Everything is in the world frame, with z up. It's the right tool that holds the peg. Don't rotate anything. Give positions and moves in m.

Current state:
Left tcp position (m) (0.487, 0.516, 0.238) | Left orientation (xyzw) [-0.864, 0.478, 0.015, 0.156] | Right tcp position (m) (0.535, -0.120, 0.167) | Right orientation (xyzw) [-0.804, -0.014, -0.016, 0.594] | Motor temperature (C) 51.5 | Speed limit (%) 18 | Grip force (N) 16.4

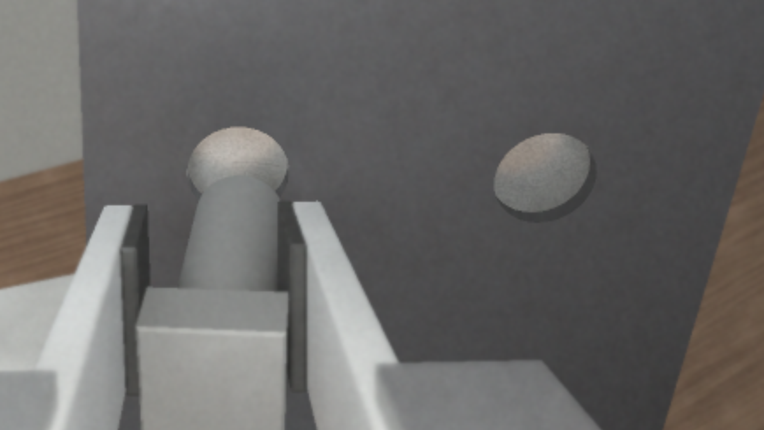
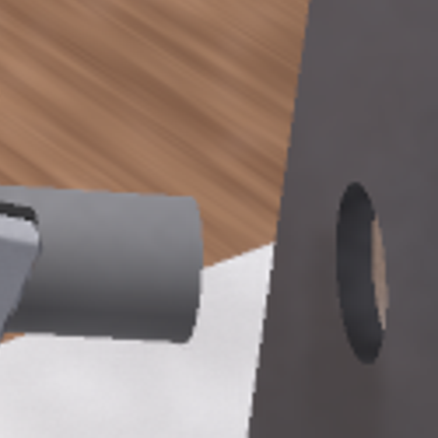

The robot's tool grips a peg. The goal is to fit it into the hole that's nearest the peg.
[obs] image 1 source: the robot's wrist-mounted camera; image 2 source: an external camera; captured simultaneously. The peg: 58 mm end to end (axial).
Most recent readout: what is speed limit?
18%
